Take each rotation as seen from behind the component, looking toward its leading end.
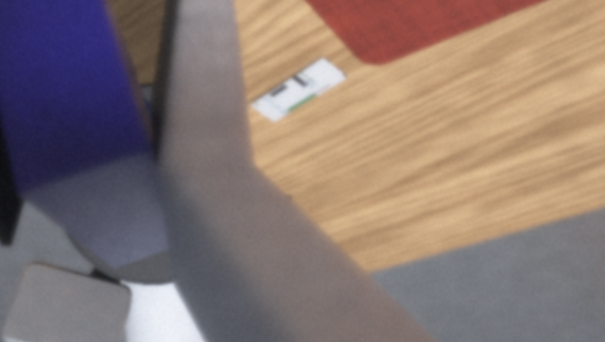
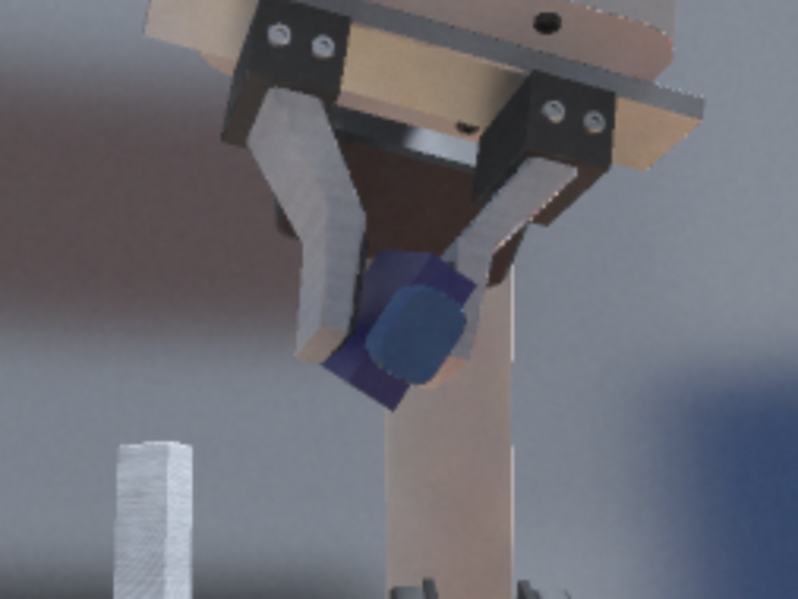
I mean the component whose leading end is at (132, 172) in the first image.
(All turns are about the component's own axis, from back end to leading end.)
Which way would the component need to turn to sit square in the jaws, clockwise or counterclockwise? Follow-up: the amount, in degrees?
20 degrees clockwise

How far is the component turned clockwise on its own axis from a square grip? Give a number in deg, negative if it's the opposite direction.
-20
